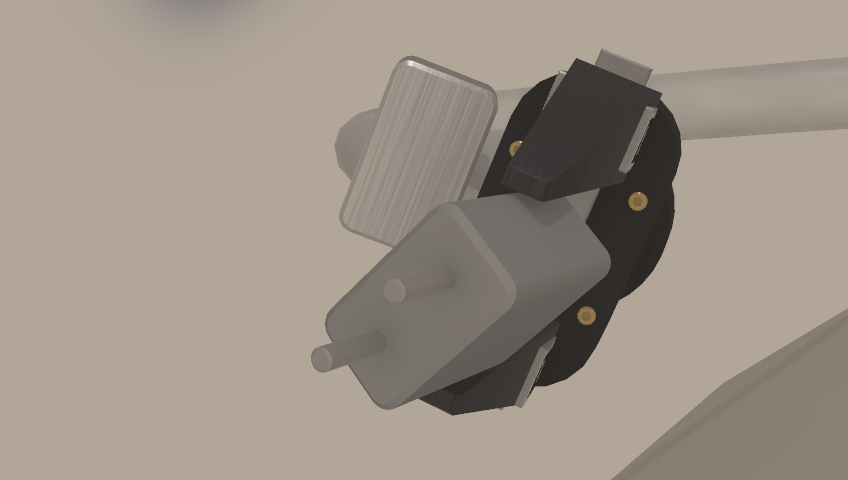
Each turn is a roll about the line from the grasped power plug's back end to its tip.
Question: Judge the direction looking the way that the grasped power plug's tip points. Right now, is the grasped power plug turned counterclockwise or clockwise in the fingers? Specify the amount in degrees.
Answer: 26° counterclockwise

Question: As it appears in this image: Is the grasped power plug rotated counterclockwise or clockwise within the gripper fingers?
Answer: Clockwise
